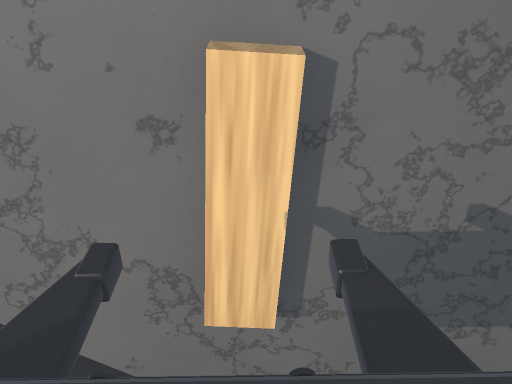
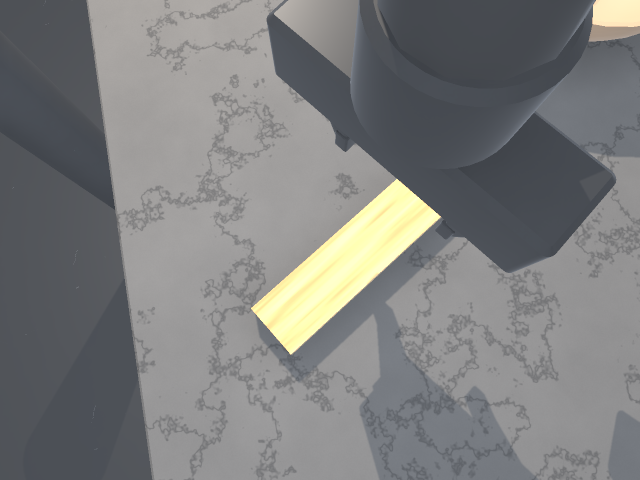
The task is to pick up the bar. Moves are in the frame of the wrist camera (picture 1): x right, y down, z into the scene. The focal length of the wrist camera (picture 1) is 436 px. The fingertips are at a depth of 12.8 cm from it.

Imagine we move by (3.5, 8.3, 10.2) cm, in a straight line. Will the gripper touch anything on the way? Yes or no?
No
